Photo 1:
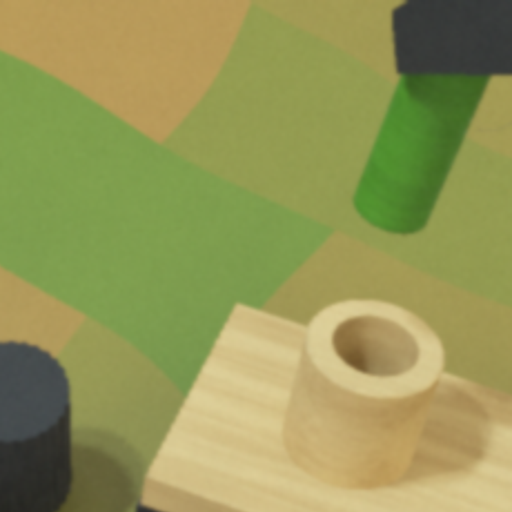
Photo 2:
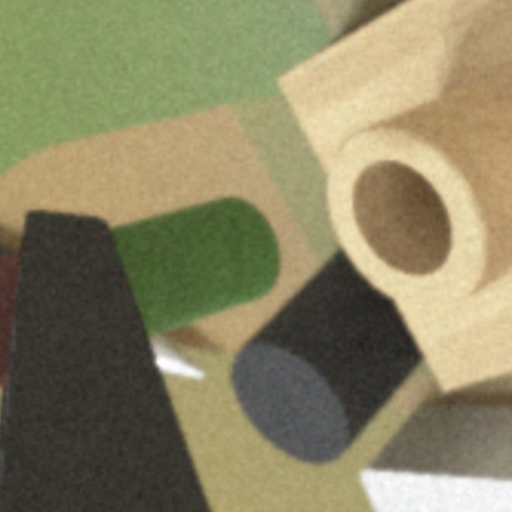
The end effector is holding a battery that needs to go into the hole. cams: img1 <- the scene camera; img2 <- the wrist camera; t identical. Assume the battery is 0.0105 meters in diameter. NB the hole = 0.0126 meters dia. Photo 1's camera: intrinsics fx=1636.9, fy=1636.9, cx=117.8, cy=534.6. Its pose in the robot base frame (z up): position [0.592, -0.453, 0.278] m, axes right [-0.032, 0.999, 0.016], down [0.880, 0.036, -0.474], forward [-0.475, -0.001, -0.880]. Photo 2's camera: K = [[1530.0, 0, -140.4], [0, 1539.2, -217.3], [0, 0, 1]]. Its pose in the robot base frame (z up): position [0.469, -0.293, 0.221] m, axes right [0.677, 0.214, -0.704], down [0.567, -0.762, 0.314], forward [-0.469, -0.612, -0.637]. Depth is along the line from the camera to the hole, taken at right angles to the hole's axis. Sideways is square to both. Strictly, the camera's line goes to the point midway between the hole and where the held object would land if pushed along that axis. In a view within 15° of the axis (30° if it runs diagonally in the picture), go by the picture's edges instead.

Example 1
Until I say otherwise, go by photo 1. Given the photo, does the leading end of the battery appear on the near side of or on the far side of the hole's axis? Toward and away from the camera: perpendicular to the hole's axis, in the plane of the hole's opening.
Far side

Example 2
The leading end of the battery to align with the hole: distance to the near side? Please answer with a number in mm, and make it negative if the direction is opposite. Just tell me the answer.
4

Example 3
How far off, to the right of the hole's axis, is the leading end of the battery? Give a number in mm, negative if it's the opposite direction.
-3

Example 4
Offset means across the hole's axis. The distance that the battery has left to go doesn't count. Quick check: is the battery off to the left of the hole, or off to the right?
It's off to the left.

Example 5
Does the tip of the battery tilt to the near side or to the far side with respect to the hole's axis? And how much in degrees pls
Near side, 4.1°

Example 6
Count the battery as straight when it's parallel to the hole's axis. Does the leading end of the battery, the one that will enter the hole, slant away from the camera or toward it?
toward

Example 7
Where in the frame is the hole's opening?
(375, 345)

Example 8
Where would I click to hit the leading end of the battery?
(389, 211)

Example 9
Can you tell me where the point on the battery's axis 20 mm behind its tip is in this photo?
(442, 82)

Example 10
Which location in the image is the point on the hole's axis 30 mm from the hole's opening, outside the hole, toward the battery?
(427, 172)

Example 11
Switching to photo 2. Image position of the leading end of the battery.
(241, 247)

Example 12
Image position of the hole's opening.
(400, 217)

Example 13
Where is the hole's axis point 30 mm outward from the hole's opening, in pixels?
(212, 307)

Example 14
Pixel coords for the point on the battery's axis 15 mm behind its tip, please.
(142, 277)

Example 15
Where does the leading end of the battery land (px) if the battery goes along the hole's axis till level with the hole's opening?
(359, 194)

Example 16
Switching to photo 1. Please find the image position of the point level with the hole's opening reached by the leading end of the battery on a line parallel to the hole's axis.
(358, 320)
